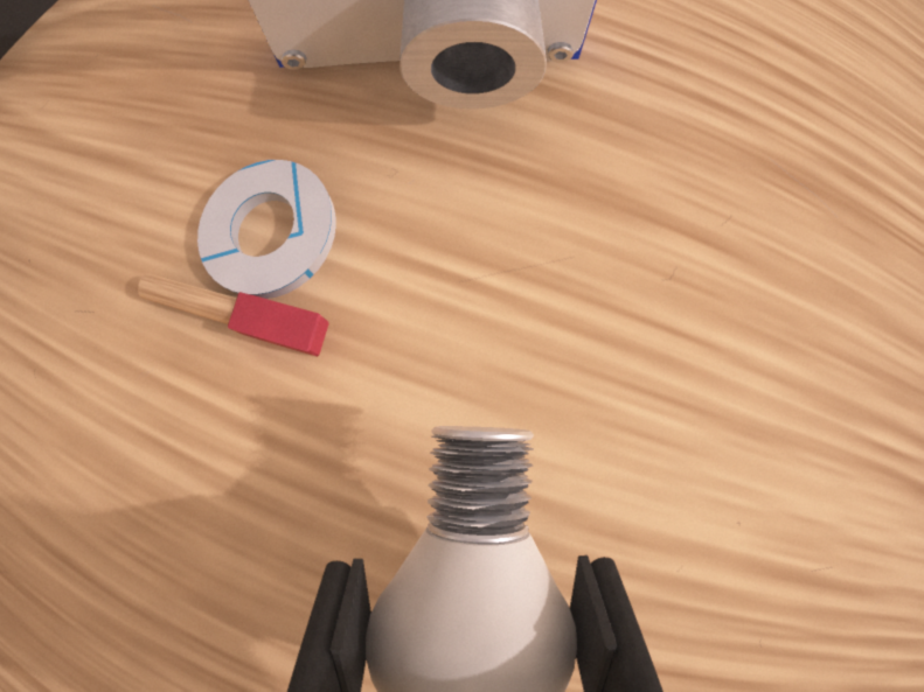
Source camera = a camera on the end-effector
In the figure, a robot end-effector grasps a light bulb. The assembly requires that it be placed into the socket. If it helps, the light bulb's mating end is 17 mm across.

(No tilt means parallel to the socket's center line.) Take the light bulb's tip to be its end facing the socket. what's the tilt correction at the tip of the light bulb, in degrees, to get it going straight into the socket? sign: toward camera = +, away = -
-2°

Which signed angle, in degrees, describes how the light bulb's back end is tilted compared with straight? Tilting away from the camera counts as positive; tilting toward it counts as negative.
+2°

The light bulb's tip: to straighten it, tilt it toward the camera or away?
Away, by 2°.

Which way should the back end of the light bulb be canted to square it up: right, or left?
It should be canted right.

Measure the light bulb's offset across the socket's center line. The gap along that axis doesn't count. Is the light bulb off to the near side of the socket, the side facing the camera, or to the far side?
near

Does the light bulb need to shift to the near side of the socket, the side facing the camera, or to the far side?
far

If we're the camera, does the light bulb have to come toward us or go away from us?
away from us
